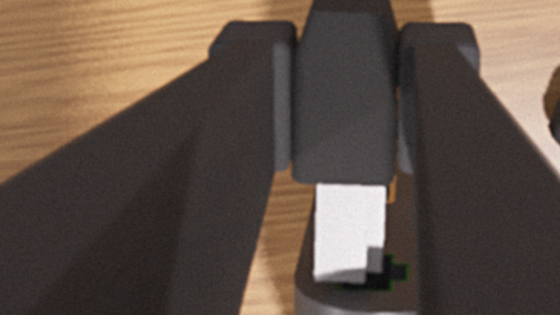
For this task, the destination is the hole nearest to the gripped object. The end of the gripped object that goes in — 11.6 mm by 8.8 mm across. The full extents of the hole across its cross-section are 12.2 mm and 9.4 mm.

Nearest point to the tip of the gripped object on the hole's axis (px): (365, 263)
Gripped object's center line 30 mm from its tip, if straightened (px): (343, 54)
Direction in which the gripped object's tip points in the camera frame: [-0.04, 0.97, 0.25]
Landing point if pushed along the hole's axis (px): (341, 272)

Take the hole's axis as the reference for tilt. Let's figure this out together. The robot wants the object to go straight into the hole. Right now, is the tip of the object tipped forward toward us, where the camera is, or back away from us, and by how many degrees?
Back away from us, 2 degrees.

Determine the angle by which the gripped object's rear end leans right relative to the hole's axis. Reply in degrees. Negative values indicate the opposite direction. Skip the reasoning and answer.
+1

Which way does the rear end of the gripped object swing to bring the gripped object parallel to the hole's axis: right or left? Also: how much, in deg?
Left, 1°
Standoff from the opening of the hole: 1.3 mm

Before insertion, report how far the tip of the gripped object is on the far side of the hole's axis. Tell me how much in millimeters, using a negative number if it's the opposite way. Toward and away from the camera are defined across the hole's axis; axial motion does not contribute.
-0.3
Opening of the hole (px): (365, 271)
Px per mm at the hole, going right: 7.1
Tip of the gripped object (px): (341, 263)
